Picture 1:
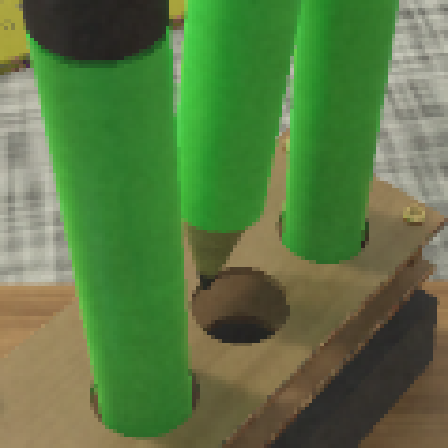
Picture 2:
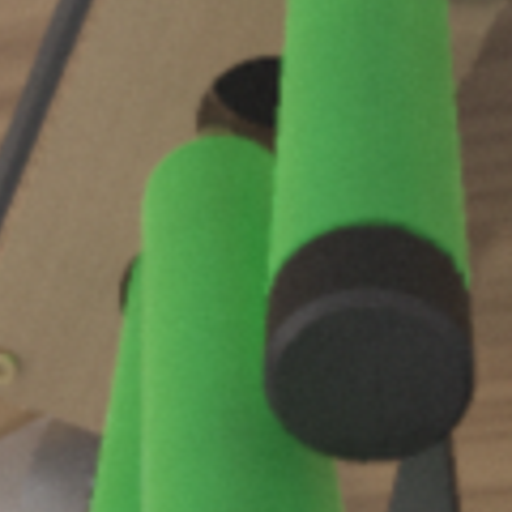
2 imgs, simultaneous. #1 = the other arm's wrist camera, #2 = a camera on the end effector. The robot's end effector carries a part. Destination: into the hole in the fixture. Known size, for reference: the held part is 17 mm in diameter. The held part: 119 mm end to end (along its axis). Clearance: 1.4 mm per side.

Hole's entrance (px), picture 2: [276, 127]
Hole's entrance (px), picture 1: [240, 304]
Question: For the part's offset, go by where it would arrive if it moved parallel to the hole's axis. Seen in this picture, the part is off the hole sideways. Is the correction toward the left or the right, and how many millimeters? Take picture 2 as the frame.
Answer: Toward the right, 8 mm
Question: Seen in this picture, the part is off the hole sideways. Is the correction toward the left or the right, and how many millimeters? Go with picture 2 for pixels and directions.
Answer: Toward the right, 8 mm
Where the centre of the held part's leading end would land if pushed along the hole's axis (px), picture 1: [205, 292]
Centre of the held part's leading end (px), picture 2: [213, 126]
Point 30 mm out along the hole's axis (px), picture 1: [242, 195]
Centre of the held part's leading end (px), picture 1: [205, 287]
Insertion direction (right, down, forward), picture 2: [0.11, -0.51, 0.85]
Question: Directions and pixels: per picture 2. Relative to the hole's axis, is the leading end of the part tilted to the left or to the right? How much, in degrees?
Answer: Left, 5°
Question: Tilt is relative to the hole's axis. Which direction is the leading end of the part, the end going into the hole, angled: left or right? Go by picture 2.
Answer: left
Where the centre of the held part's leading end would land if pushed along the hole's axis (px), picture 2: [214, 120]
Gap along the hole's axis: 2 mm
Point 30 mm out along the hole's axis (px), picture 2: [266, 255]
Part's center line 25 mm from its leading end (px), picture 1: [218, 190]
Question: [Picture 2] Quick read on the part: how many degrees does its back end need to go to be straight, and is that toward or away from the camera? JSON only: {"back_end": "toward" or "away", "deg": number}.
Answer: {"back_end": "away", "deg": 6}
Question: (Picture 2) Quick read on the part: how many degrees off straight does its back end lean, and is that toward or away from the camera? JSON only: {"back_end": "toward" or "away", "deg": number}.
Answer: {"back_end": "toward", "deg": 6}
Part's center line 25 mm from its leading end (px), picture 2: [220, 213]
